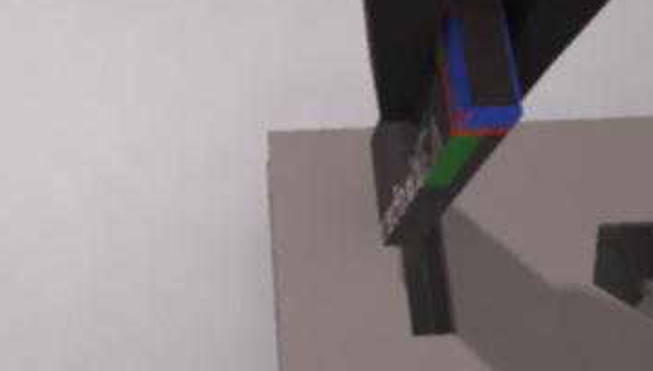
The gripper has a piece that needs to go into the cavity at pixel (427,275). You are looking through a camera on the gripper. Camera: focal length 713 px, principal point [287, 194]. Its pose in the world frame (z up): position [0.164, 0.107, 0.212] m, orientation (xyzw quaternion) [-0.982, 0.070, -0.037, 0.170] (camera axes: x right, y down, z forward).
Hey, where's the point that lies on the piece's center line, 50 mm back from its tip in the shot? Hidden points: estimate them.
[443, 99]
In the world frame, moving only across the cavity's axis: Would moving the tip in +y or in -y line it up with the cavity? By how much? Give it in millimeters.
-y, 19.4 mm
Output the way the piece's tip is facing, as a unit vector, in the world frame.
[0.00, 0.00, -1.00]
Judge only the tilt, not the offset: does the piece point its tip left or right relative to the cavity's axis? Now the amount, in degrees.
Right, 0.2°
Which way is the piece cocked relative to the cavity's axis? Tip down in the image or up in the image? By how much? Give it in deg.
Up, 0.3°
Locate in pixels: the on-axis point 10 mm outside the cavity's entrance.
[436, 266]
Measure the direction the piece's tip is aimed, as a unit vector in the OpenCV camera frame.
[-0.05, 0.33, 0.94]
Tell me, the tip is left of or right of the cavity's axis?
Left
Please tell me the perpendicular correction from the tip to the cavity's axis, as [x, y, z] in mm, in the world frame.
[7.1, -19.4, 0.0]
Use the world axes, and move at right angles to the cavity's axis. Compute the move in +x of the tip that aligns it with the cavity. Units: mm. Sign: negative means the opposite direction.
7.1
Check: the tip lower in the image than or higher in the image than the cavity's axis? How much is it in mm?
Higher, 18.1 mm
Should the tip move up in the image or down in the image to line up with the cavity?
Down
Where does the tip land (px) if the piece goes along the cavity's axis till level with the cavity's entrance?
[384, 207]
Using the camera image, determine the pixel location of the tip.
[392, 192]
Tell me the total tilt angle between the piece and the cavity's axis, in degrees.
0.4°
